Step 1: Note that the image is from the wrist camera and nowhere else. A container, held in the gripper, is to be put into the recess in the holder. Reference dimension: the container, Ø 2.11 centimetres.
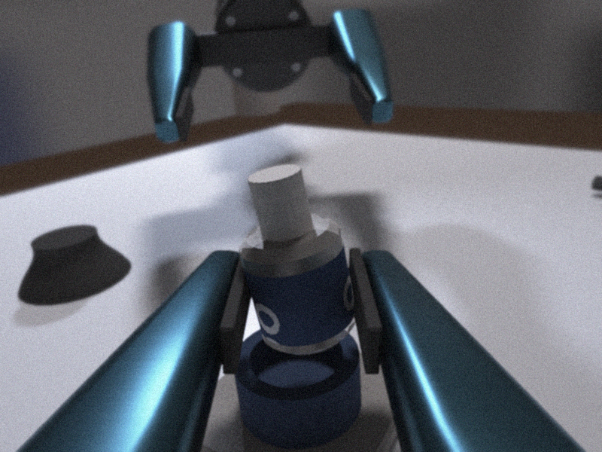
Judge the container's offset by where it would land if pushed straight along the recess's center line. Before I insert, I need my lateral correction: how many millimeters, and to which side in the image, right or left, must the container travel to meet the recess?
4 mm, left

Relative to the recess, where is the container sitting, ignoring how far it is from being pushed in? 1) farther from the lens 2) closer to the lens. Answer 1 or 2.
2

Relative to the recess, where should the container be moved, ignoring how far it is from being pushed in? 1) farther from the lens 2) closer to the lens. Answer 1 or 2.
1

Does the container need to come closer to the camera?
No.

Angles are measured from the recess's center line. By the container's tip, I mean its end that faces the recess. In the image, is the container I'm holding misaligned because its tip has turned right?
Yes

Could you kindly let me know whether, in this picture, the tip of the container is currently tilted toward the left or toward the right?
The tip is tilted toward the right.

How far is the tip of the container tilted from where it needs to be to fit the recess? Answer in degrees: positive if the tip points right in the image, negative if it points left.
+6.7°
